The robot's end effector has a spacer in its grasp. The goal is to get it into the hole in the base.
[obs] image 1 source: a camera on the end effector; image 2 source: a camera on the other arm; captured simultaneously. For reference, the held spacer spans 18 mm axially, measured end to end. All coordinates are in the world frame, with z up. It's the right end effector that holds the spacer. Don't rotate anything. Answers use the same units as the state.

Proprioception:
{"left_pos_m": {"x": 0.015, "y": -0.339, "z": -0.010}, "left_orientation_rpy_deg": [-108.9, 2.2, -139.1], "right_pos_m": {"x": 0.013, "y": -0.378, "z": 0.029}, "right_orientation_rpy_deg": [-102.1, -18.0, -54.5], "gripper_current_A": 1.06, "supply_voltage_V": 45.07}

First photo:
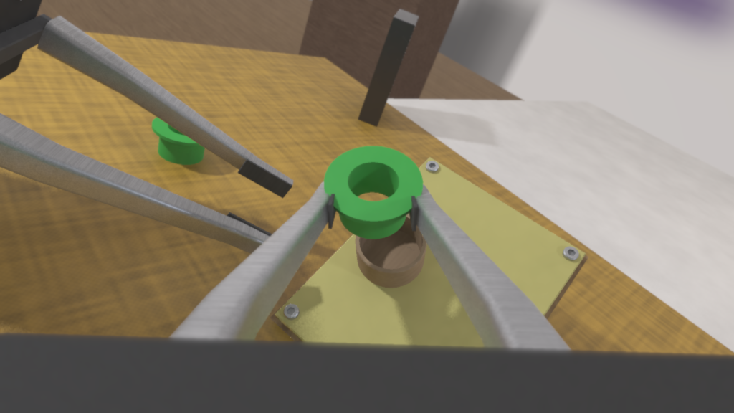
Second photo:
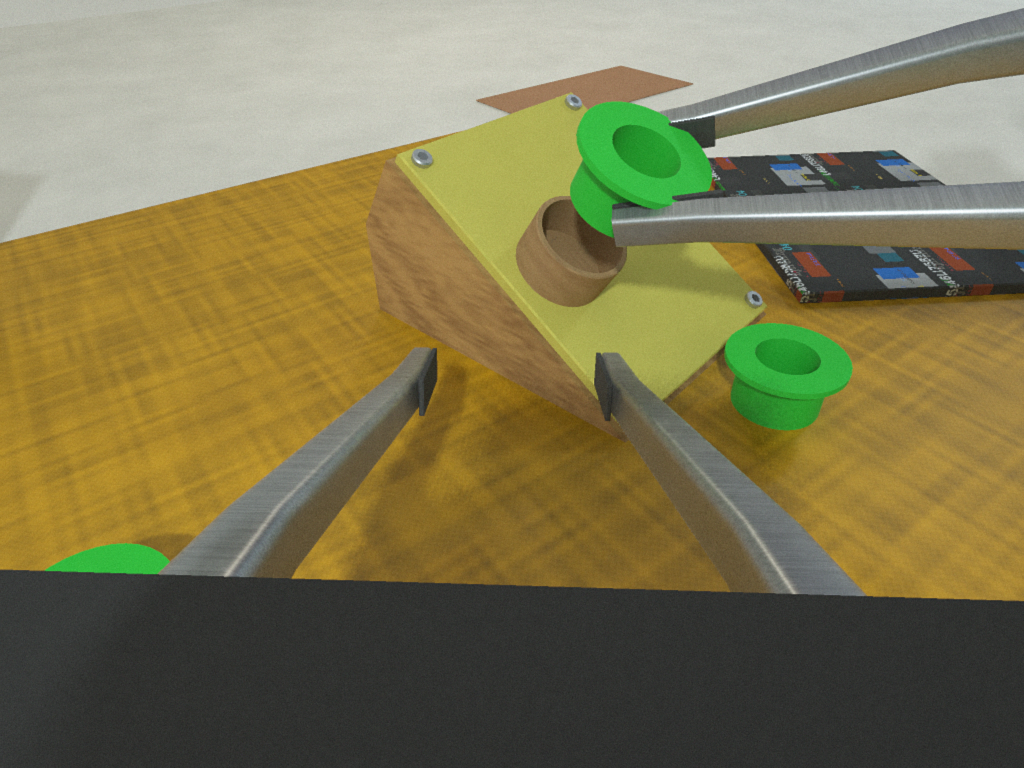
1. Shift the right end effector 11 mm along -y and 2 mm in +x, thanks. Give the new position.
{"x": 0.015, "y": -0.389, "z": 0.029}
